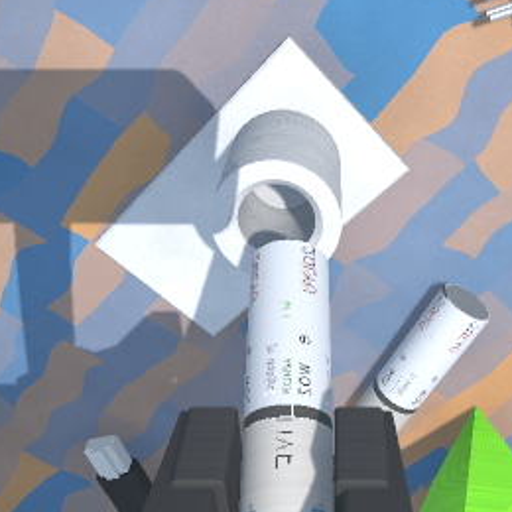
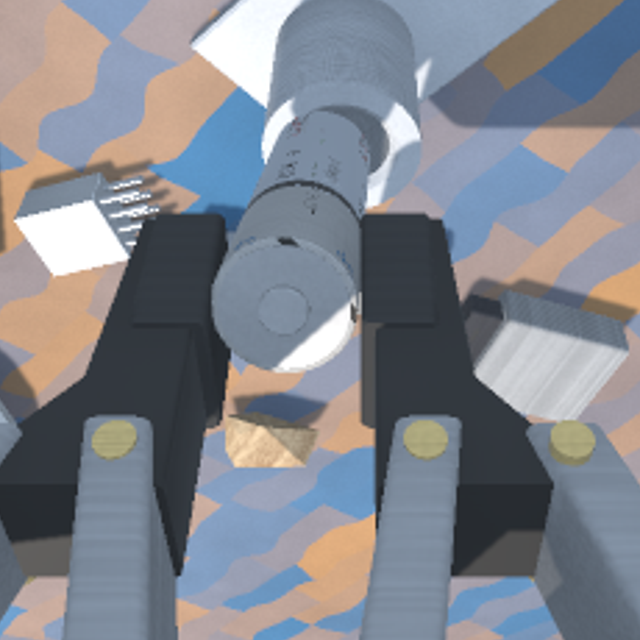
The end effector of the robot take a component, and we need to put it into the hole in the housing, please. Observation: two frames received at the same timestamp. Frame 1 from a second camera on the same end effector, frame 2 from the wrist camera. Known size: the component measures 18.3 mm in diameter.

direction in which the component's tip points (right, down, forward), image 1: [-0.03, -0.86, 0.50]
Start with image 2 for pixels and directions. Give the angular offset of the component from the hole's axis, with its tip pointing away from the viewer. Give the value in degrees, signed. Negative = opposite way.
+22
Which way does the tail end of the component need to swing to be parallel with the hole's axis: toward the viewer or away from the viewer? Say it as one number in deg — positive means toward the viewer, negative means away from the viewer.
-22
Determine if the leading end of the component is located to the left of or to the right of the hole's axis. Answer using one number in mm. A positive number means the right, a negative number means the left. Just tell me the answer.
-4
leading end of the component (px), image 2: (321, 158)
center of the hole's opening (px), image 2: (342, 151)
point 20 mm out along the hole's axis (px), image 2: (339, 218)
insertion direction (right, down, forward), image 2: [0.00, -0.61, 0.79]
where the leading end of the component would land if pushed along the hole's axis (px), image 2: (323, 128)
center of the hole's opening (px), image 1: (275, 224)
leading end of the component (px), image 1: (289, 263)
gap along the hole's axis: 9 mm
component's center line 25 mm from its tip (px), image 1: (288, 354)
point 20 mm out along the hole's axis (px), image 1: (269, 265)
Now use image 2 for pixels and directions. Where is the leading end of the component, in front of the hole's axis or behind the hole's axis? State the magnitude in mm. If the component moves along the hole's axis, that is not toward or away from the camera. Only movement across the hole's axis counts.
5 mm in front
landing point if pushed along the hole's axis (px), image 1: (291, 245)
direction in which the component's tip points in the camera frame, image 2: [0.03, -0.28, 0.96]
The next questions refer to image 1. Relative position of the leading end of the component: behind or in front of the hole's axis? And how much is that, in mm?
5 mm behind
